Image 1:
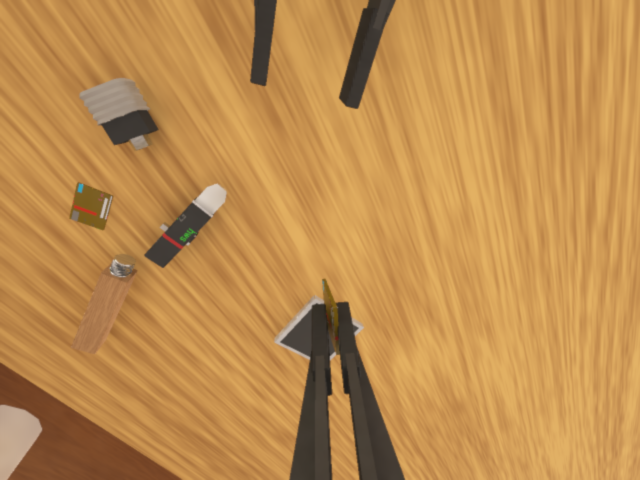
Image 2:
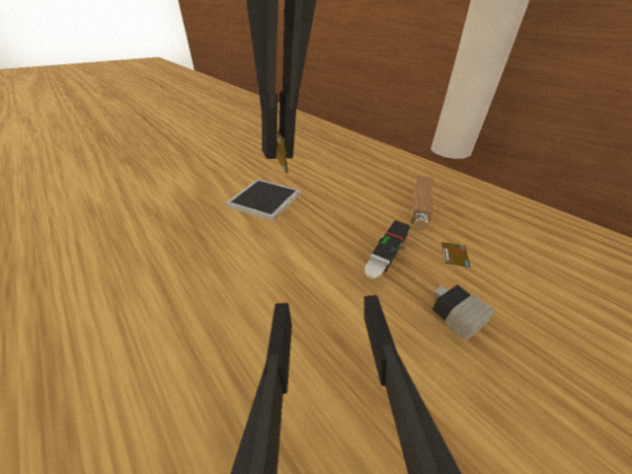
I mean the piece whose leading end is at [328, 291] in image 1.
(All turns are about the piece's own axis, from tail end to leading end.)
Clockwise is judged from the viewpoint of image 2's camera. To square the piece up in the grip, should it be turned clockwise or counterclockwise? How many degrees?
clockwise, 11 degrees
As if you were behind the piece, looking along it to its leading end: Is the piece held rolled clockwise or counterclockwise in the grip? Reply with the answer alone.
clockwise
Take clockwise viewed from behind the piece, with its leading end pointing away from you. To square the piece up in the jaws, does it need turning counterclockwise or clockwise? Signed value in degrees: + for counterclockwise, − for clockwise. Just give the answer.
11
